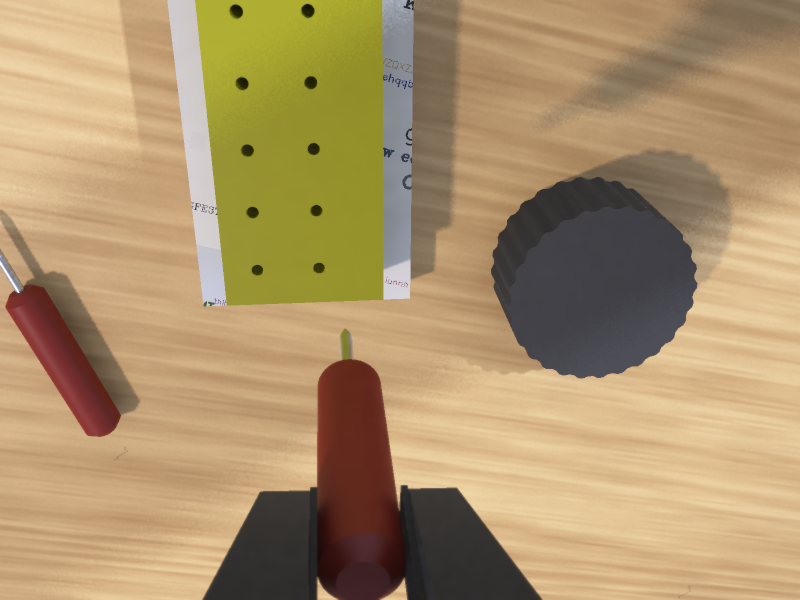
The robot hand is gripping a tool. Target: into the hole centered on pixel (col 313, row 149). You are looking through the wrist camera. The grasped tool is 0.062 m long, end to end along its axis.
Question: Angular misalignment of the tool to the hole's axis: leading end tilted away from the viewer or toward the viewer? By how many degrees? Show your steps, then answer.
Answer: If it were straight, the tool would be seen about 29° from end-on
It's seen about 26° from end-on
Its rear end leans 29 - 26 = 3° toward the viewer, so its leading end points away from the viewer
So: 3 degrees away
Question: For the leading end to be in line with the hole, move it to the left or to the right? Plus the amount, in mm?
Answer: 4.5 mm left
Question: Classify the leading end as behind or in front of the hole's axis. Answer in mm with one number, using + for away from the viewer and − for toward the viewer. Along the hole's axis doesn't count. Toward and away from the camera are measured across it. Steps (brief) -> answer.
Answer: Leading end at [345, 329], hole at [313, 149]
Gap along the axis ≈ 35.5 mm
Pushed straight in, it lands at [339, 249]
Its miss has a component of 101.0 px away from the viewer
Scale that way ≈ 4.52 px/mm
Offset = 101.0 / 4.52 = 22.3 mm
So: 22.3
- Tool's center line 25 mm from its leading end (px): [350, 402]
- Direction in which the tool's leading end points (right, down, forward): [-0.09, -0.40, 0.91]
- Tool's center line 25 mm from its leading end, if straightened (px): [350, 410]
